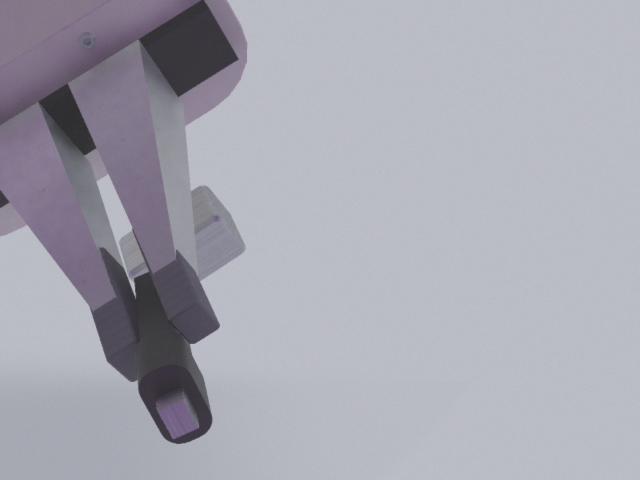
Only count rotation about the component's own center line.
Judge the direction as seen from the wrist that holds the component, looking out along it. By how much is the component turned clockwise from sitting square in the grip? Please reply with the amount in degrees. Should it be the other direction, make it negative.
-9
